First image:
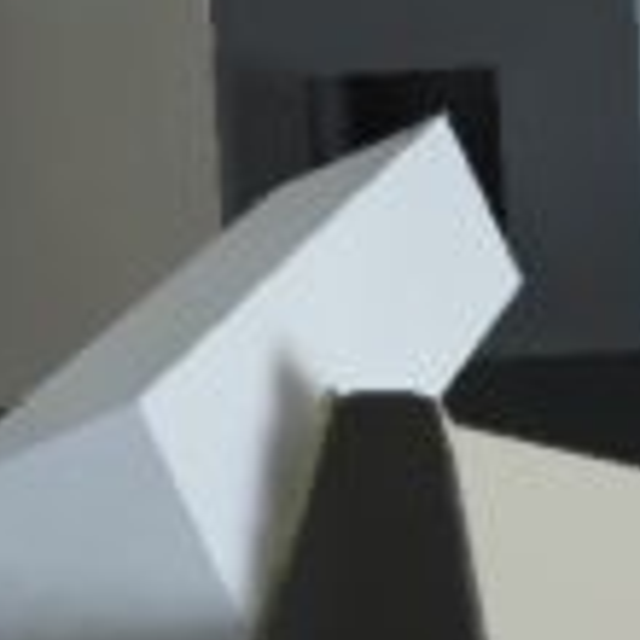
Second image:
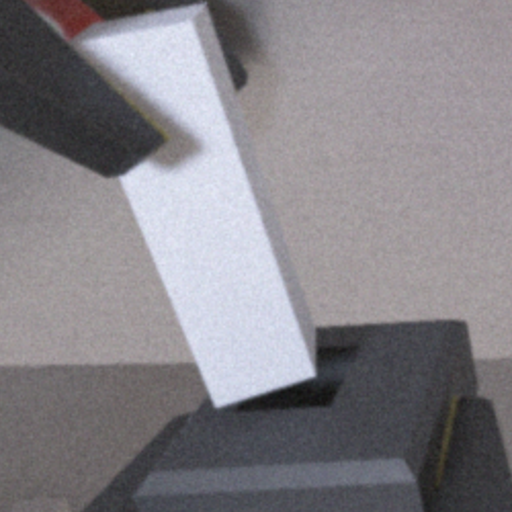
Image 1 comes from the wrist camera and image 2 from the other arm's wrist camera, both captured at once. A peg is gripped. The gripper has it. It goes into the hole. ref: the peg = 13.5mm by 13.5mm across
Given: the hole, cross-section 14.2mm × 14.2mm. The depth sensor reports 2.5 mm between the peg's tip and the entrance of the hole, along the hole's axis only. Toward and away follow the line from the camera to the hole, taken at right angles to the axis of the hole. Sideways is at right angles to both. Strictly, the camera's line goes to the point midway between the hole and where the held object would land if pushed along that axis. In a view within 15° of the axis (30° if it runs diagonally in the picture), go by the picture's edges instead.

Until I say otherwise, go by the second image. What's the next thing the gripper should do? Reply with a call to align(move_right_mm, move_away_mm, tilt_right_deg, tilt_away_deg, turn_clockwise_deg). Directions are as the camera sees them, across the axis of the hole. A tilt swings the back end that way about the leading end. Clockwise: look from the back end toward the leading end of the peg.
align(3.7, -2.3, 3, -2, 21)

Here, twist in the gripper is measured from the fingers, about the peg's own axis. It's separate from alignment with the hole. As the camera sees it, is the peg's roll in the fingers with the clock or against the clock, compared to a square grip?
against the clock
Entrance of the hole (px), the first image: (406, 167)
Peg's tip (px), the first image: (398, 235)
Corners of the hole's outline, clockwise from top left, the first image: (306, 76), (497, 66), (507, 259), (316, 268)
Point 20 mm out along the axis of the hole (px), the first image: (313, 237)
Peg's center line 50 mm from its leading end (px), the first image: (98, 553)
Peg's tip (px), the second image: (268, 364)
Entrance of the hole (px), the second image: (300, 376)
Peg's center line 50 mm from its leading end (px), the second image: (148, 44)
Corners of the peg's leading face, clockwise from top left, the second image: (225, 354), (315, 327), (315, 375), (215, 407)
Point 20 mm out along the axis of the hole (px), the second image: (268, 262)
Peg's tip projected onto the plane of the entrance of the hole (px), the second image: (272, 378)
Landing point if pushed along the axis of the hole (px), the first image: (409, 226)

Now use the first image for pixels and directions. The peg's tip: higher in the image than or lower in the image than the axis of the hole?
Lower

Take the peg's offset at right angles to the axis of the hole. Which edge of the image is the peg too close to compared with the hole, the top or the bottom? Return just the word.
bottom
